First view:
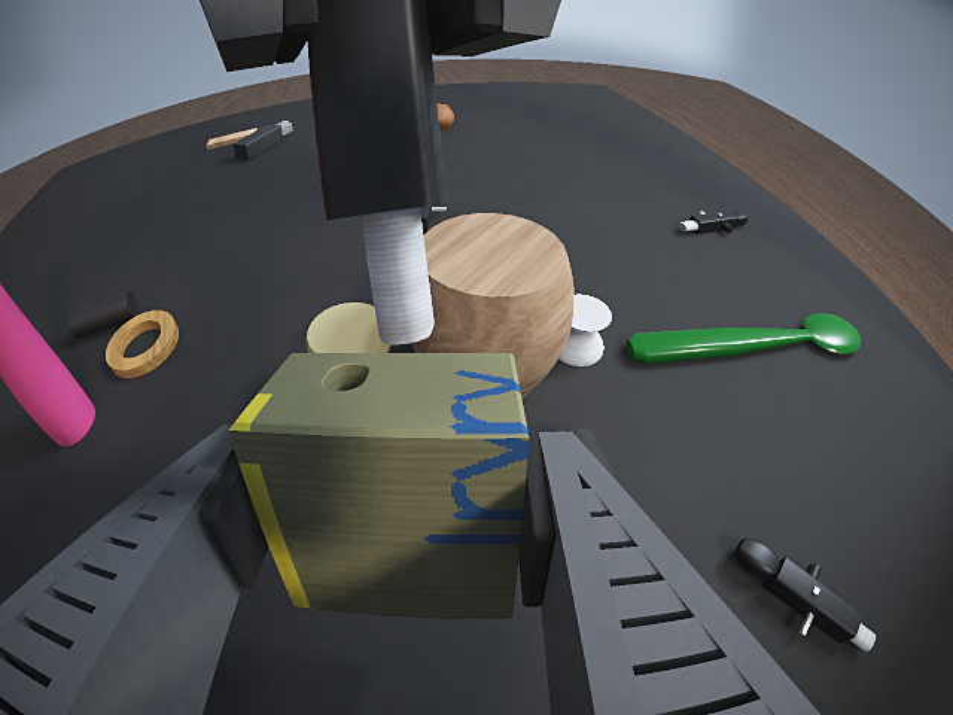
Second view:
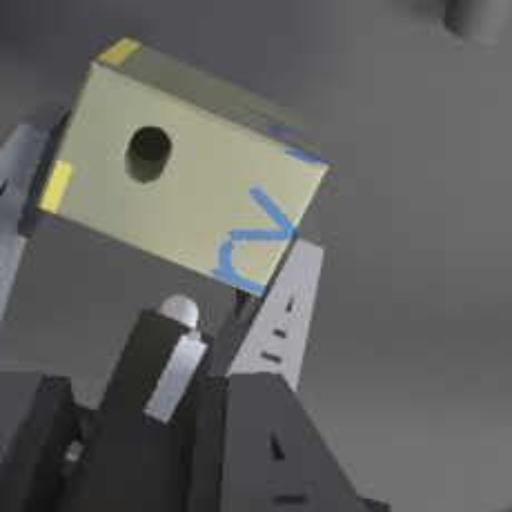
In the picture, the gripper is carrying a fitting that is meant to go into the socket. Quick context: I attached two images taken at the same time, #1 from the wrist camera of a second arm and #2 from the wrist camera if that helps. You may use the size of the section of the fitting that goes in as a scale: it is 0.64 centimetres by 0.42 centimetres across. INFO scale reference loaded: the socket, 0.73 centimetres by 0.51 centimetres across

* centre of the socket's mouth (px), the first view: (345, 376)
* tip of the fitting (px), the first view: (408, 332)
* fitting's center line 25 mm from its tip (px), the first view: (372, 29)
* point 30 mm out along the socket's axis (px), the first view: (325, 116)
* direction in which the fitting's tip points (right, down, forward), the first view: [0.10, 0.94, 0.34]
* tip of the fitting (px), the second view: (175, 319)
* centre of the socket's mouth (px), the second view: (146, 154)
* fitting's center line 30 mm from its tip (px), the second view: (131, 473)
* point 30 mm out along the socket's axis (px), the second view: (110, 253)
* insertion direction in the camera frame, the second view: [-0.07, -0.40, 0.91]
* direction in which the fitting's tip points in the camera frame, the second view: [0.00, -0.31, 0.95]
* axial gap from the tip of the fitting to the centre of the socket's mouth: 1.08 cm
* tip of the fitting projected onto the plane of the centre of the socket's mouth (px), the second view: (180, 278)
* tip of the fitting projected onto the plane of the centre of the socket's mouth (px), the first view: (415, 442)
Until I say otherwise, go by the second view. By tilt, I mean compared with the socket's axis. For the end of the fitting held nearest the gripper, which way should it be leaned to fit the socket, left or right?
right
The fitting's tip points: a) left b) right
b
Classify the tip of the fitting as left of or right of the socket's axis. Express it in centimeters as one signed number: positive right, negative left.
0.72
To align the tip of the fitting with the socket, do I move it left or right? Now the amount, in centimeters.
left, 0.72 cm
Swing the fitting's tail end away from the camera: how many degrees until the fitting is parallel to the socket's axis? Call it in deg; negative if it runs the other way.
5
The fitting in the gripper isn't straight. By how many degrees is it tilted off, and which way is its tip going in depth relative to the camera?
5°, tip away from the camera
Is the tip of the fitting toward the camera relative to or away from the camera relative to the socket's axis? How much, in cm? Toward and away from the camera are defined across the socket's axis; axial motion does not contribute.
away, 1.53 cm
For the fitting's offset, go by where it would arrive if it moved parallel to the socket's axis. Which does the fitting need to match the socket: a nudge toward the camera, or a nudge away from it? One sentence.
It needs a nudge toward the camera.
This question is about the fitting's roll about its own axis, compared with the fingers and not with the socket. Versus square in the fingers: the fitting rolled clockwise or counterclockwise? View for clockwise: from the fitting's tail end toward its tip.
clockwise
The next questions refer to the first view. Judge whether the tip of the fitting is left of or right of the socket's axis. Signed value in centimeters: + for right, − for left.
0.65
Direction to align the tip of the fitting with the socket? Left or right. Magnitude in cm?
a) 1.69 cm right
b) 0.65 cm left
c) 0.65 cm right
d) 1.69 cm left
b
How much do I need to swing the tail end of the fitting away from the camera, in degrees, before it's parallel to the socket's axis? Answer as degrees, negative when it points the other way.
-5
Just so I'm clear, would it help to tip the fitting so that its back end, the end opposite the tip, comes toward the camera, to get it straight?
Yes
